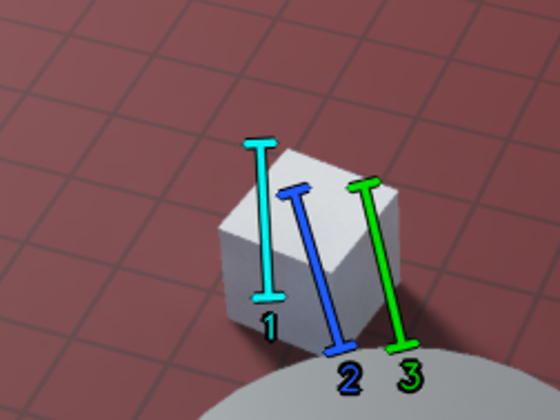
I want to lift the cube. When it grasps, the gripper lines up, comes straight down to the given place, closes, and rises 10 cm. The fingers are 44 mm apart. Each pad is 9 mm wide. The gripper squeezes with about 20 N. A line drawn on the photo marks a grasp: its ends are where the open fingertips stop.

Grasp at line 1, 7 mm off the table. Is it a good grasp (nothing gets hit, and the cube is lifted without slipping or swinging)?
No.
